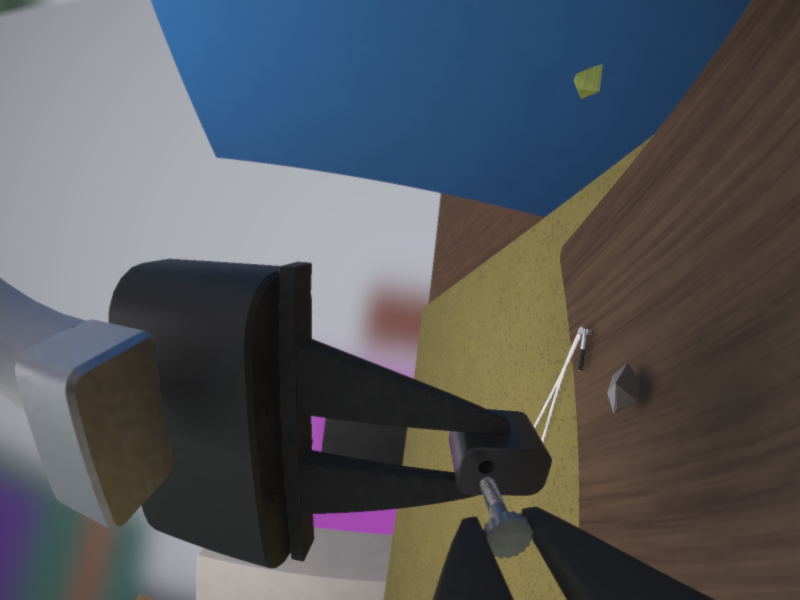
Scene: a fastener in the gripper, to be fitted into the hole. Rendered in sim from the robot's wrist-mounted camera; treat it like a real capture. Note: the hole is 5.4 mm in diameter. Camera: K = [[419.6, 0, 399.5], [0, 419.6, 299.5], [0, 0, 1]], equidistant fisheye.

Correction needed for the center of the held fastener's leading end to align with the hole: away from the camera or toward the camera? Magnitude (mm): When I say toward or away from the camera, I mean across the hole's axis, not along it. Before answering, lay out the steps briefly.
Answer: Tip at (487, 483), hole at (486, 467)
Gap along the axis ≈ 8.2 mm
Pushed straight in, it lands at (483, 469)
Its miss has a component of 1.1 px away from the camera
Scale that way ≈ 2.46 px/mm
Offset = 1.1 / 2.46 = 0.4 mm
Answer: 0.4 mm toward
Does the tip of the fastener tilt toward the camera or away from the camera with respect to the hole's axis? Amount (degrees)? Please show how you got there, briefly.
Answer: Tip at (487, 483)
30 mm back along its center line: (507, 536)
If it were straight, that would be at (506, 551)
The difference has a component of 12.7 px toward the camera
At about 2.67 px/mm, that's 12.7 / 2.67 = 4.8 mm
Its back end leans asin(4.8 / 30) = 9° that way, so its tip points away from the camera
Answer: 9° away
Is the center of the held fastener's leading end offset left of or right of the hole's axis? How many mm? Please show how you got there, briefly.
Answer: Tip at (487, 483), hole at (486, 467)
Gap along the axis ≈ 8.2 mm
Pushed straight in, it lands at (483, 469)
Its miss has a component of 3.4 px left
Scale that way ≈ 3.12 px/mm
Offset = 3.4 / 3.12 = 1.1 mm
Answer: 1.1 mm left
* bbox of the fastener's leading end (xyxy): [479, 476, 495, 490]
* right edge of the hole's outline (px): (494, 464)
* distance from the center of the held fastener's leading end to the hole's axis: 1.2 mm
